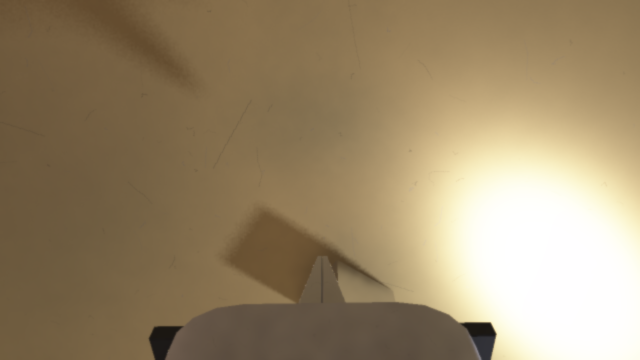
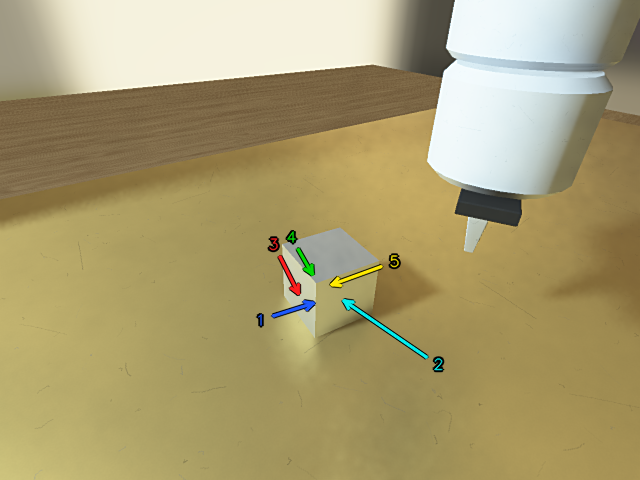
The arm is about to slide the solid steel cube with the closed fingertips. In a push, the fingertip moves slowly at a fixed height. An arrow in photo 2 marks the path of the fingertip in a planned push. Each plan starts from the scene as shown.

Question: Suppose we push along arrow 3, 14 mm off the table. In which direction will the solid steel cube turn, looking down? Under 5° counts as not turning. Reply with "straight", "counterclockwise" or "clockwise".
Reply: counterclockwise

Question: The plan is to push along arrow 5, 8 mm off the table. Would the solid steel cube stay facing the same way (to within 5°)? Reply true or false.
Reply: false
